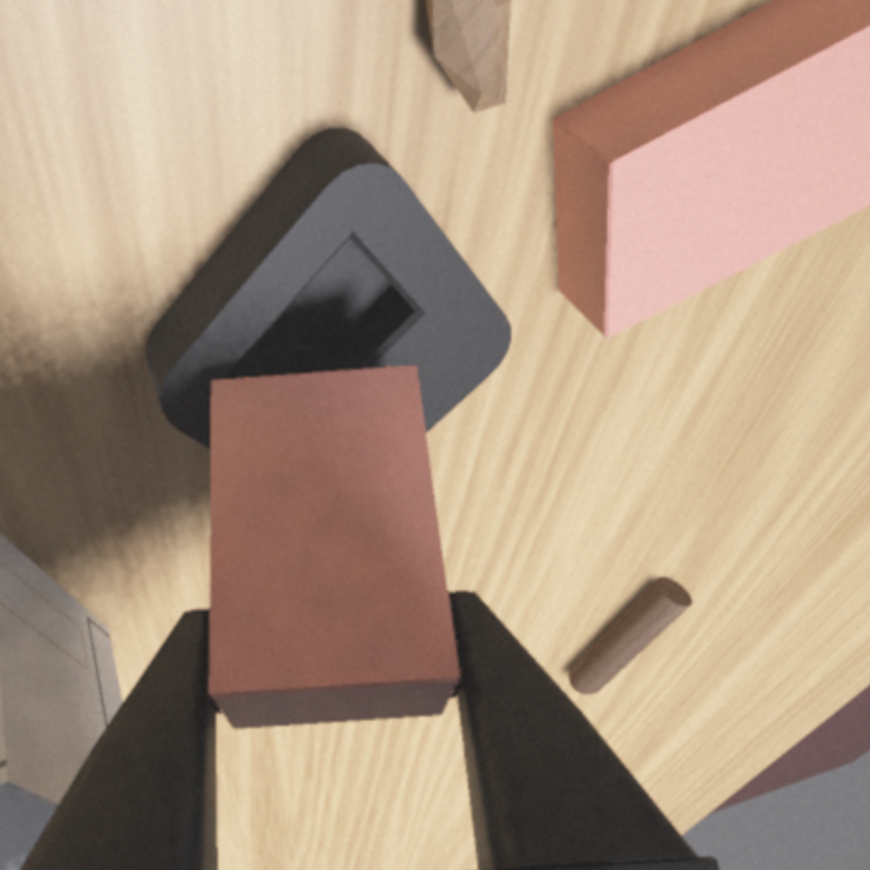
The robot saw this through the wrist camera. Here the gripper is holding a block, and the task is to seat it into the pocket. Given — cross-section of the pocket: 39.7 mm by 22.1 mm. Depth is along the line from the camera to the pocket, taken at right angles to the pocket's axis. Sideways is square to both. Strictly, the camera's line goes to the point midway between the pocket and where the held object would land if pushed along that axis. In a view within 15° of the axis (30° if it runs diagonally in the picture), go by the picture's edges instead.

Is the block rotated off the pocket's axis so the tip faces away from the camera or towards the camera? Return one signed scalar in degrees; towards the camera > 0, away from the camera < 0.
7
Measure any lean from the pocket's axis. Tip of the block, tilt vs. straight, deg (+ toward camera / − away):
7°
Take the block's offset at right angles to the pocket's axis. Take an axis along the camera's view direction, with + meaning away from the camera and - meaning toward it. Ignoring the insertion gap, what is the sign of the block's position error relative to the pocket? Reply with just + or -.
+
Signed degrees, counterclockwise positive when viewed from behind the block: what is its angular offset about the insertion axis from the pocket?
-37
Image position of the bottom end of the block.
[316, 408]
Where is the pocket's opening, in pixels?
[314, 356]
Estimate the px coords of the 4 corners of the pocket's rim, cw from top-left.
[352, 241], [418, 314], [283, 448], [209, 399]
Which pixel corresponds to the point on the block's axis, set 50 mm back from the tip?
[331, 636]
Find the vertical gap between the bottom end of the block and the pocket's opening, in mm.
7.5 mm
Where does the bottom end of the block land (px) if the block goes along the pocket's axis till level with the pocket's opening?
[305, 387]
